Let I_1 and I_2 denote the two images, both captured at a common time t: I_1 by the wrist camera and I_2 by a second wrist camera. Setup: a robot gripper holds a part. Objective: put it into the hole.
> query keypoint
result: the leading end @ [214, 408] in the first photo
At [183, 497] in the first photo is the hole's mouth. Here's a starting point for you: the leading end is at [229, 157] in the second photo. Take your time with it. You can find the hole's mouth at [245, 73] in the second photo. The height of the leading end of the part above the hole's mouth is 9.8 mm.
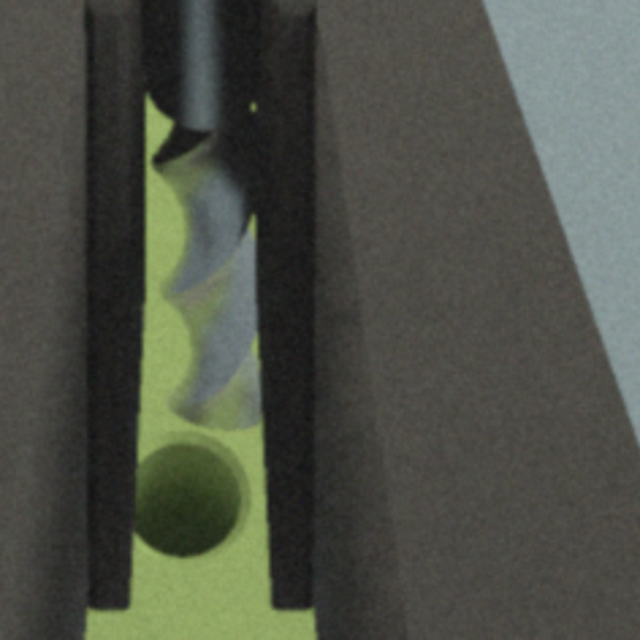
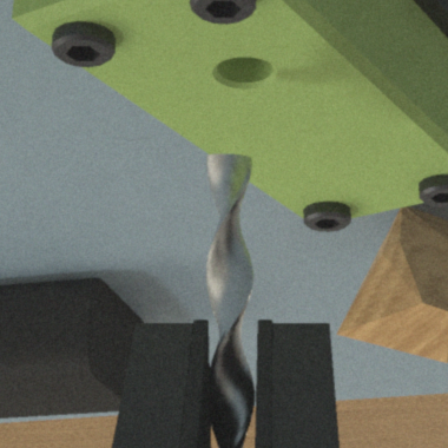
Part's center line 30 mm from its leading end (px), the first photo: [205, 122]
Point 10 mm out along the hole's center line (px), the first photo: [182, 434]
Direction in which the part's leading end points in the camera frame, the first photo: [0.02, 0.63, 0.78]
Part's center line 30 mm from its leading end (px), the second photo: [230, 431]
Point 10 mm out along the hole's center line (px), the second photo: [244, 153]
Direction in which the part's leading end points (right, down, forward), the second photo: [-0.02, -0.93, 0.36]
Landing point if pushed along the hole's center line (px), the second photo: [230, 79]
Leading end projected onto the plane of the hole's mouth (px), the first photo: [214, 471]
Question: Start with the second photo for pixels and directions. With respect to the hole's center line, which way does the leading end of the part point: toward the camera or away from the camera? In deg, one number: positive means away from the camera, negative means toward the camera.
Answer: -4.3
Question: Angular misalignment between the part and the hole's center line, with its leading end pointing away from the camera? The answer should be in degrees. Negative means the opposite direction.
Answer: -4.3
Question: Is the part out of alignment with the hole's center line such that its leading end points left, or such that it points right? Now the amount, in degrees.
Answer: Left, 1.2°
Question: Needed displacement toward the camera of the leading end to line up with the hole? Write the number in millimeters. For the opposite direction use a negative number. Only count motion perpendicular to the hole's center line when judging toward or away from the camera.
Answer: 1.5
